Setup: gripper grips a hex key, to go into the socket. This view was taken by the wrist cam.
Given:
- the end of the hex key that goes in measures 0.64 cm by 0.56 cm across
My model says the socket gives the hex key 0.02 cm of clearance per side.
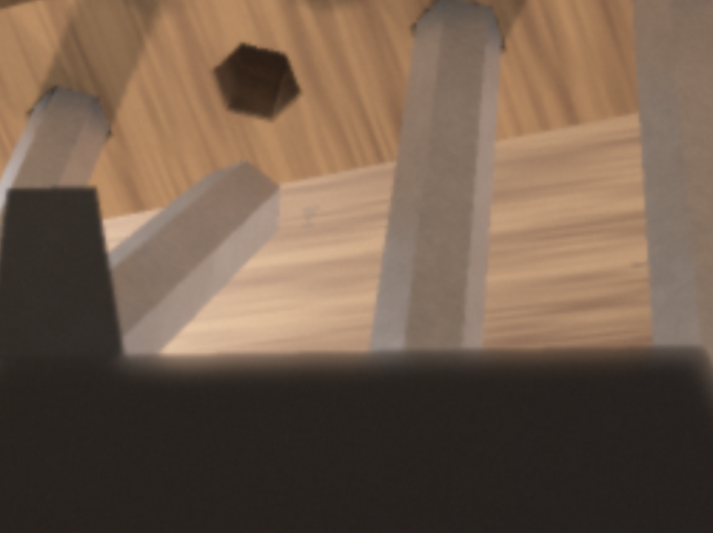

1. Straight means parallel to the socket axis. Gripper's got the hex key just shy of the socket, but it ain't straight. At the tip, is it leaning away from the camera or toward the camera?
Away
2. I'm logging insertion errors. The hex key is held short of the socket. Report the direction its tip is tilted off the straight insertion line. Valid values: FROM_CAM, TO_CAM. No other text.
FROM_CAM
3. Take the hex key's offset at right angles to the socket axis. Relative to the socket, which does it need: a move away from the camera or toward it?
toward
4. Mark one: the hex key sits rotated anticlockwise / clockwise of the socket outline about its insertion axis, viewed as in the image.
clockwise
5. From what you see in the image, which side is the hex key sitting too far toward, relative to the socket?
The right
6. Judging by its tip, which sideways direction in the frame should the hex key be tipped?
Left
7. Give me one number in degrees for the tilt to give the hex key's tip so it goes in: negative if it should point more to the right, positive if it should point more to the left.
+10°
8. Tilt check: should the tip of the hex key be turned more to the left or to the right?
left
